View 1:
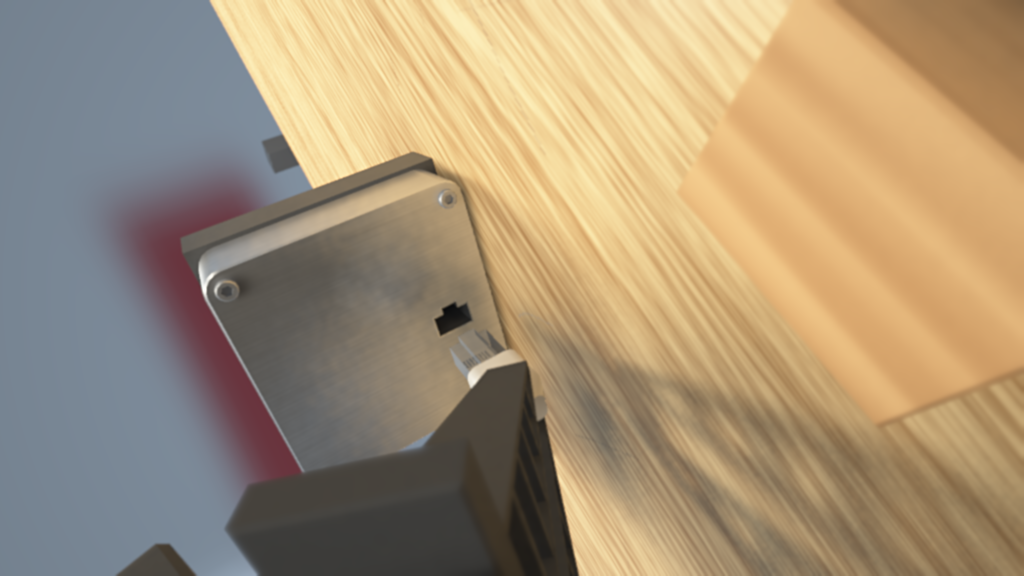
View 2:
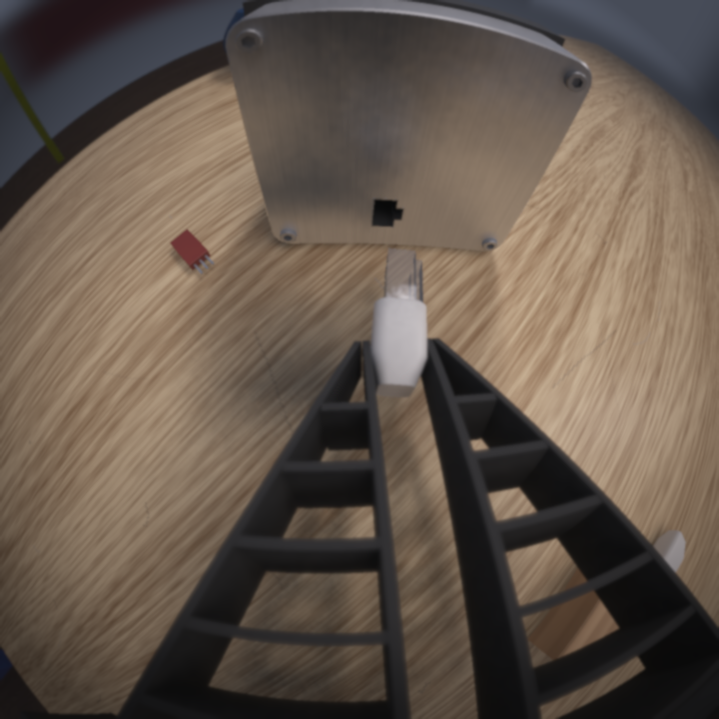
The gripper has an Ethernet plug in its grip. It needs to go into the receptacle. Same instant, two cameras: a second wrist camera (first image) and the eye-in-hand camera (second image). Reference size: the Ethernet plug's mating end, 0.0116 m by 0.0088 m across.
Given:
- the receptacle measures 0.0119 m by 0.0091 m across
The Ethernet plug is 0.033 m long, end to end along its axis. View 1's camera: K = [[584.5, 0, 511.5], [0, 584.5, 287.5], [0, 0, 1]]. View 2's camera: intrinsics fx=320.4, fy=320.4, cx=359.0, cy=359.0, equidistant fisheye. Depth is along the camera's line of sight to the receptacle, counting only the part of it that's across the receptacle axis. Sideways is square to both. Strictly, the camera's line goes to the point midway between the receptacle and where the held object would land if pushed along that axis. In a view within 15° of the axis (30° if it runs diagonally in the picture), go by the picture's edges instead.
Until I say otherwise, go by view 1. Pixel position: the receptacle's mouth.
[453, 319]

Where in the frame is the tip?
[470, 346]

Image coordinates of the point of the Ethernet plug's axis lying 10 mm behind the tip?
[486, 364]

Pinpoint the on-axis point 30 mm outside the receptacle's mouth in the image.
[497, 358]

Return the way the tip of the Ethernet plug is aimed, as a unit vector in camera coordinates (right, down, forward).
[-0.48, -0.40, 0.78]

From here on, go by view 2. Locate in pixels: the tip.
[399, 263]

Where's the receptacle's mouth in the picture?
[384, 213]

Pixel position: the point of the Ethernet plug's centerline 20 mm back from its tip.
[397, 333]

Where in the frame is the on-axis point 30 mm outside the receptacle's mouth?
[389, 297]

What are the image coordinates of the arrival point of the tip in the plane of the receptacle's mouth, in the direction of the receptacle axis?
[393, 204]

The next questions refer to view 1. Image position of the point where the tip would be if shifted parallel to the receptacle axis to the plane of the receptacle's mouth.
[439, 318]

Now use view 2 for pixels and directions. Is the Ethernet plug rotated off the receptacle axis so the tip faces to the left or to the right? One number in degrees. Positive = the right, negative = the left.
4

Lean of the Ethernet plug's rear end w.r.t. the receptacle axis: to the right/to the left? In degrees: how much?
left, 4 degrees

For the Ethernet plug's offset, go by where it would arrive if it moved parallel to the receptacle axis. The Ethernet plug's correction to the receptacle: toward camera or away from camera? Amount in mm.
Away from camera, 3.7 mm.

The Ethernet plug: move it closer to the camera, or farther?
Farther

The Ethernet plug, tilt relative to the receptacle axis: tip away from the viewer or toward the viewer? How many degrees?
away, 3 degrees

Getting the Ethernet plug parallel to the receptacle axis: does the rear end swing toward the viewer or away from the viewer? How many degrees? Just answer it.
away, 3 degrees

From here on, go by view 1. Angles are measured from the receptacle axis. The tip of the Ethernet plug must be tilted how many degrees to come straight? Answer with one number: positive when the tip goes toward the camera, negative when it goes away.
-4°

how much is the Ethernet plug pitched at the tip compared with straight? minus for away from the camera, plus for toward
+4°
